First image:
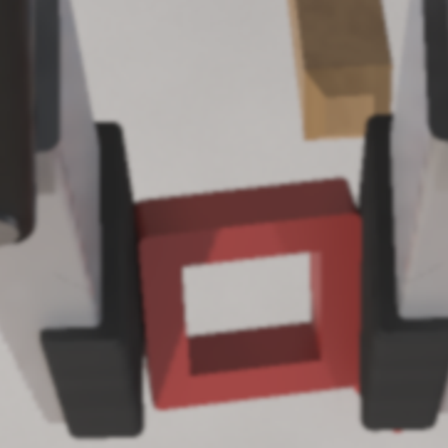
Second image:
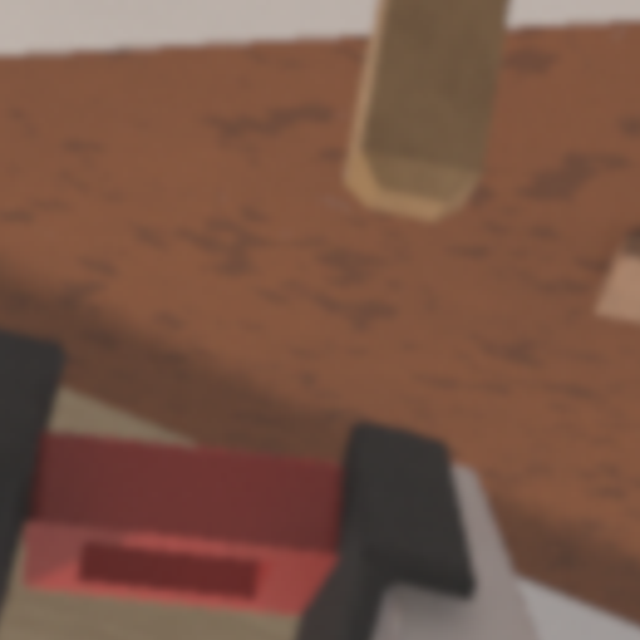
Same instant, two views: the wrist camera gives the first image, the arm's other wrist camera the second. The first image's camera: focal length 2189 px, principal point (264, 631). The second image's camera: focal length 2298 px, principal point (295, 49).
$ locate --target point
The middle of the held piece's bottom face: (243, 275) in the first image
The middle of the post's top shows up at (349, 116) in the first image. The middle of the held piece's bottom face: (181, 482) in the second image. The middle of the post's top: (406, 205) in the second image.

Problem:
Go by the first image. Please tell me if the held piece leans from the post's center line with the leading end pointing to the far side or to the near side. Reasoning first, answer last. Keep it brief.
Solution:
Leading end at (243, 275)
10 mm back along its center line: (263, 354)
If it were straight, that would be at (251, 365)
The difference has a component of 8.5 px to the near side
At about 9.59 px/mm, that's 8.5 / 9.59 = 0.9 mm
Its rear end leans asin(0.9 / 10) = 5° that way, so its leading end points to the far side
Answer: far side

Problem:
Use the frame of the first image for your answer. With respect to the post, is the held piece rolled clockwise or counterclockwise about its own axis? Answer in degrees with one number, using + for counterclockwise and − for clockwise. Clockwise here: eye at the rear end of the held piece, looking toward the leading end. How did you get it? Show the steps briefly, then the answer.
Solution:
Across its leading end, its midline runs from (138, 287) to (348, 263)
Matched to the post, that would run from (138, 287) to (348, 263)
So it's rolled about 0°
Answer: 0

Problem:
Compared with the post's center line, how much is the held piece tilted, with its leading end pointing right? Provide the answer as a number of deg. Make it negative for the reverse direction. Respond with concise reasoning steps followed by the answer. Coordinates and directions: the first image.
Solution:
Leading end at (243, 275)
10 mm back along its center line: (263, 354)
If it were straight, that would be at (251, 365)
The difference has a component of 13.2 px right
At about 13.3 px/mm, that's 13.2 / 13.3 = 1.0 mm
Its rear end leans asin(1.0 / 10) = 6° that way, so its leading end points left
Answer: -6
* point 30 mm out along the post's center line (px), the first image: (385, 368)
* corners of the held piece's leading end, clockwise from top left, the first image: (130, 198), (348, 173), (348, 347), (145, 371)
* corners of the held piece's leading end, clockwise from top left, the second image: (38, 426), (346, 460), (307, 531), (32, 501)
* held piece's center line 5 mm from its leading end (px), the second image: (172, 569)
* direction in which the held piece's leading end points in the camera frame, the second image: [0.08, -0.90, 0.43]
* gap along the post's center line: 18.9 mm
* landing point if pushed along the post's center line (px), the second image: (243, 170)
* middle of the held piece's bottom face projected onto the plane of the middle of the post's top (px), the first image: (230, 122)

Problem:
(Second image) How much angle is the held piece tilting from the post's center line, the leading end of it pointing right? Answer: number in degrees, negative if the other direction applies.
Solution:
-6
